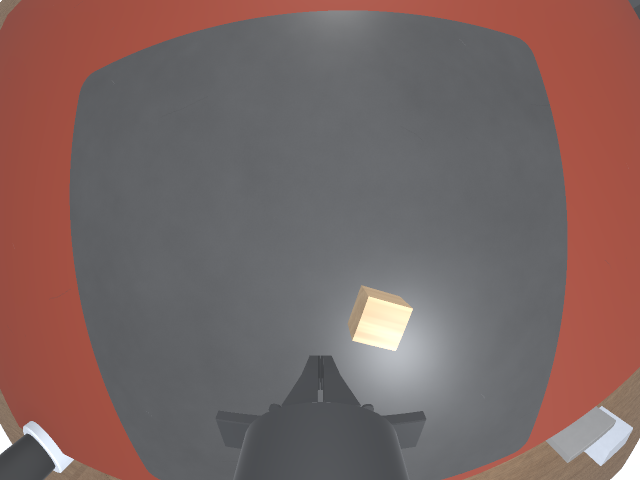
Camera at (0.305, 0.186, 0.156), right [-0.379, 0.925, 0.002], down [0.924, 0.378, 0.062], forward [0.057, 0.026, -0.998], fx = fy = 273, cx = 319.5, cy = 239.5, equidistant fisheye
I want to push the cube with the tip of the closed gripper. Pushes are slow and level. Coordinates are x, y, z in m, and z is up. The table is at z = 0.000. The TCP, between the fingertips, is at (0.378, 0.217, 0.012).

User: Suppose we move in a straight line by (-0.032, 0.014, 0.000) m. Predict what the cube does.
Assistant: It slides, and turns clockwise by about 10° (seen from above).
